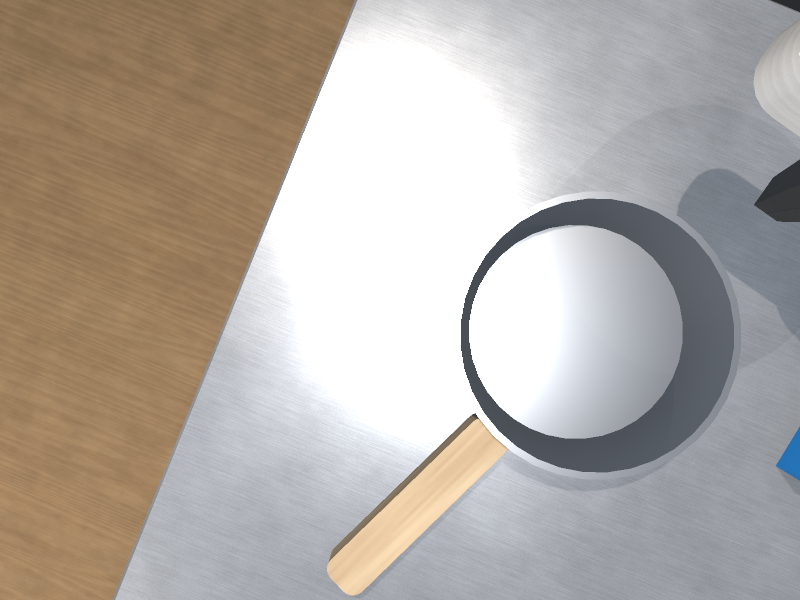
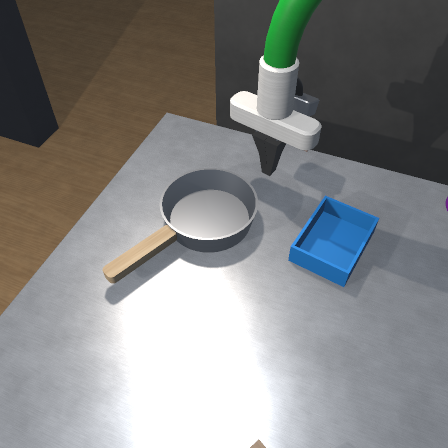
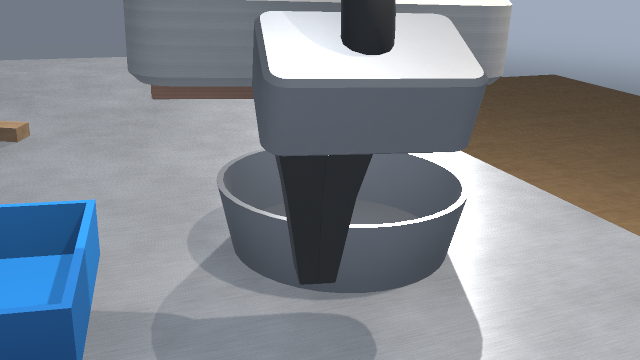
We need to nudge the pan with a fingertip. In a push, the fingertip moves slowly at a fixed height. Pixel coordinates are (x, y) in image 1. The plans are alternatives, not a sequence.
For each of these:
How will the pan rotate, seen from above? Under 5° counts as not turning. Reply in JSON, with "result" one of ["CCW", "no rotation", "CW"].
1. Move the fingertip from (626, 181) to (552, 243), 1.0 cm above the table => {"result": "CCW"}
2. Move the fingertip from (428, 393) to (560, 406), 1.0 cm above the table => {"result": "CCW"}
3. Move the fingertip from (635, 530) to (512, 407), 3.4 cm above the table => {"result": "CW"}
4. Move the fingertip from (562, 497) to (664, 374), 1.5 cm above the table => {"result": "CCW"}
